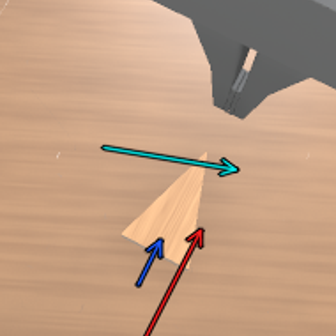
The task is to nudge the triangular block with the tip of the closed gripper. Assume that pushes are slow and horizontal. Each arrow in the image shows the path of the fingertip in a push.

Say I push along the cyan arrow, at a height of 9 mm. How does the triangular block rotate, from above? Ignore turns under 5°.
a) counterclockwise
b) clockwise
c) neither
b
